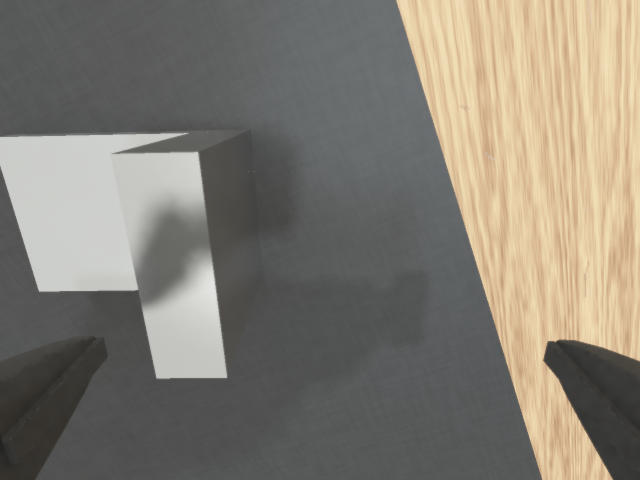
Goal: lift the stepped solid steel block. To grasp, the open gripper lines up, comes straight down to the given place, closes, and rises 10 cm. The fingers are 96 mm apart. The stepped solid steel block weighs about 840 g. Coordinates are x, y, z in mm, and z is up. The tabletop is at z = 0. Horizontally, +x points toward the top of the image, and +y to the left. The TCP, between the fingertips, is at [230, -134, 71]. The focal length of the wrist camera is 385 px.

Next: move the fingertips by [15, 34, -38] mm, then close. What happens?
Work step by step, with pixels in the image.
Open fingertips: [52, 226] and [371, 227]
Their height above the table: 33 mm
Way in: clear.
The fingers overlap it by 28 mm from their tips.
Width at the pads: 18 mm
Once gripped, the pads press on it head-on.
Weight: about 840 g
Center of mass: [169, 225], 16 mm horizontally from the middle of where it's gripped
The pads can hold that.
Answer: It's held firmly, and lifts cleanly.
